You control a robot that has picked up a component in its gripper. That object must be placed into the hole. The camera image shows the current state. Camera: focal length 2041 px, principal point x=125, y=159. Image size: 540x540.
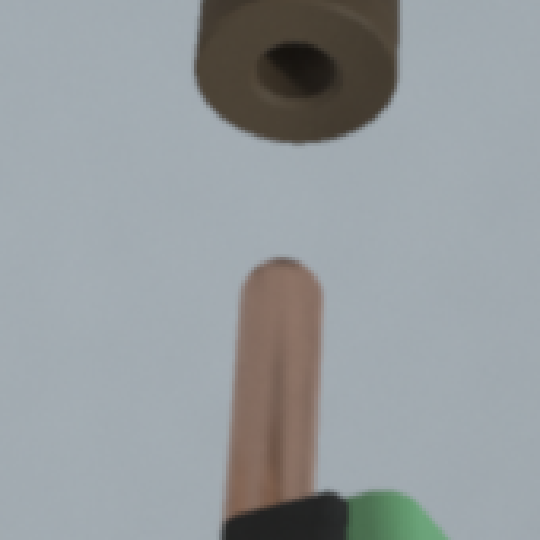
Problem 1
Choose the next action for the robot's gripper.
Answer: It's lined up and straight, so slide it straight in.
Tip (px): x=283, y=268
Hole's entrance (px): x=295, y=76
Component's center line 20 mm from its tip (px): x=269, y=492
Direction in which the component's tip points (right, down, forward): [0.10, -0.73, 0.68]
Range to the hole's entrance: 16.7 cm
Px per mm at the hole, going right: 12.3
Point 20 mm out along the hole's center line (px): x=283, y=263
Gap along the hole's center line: 21 mm
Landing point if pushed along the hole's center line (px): x=295, y=75
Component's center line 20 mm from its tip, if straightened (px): x=269, y=492
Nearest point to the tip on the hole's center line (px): x=283, y=269
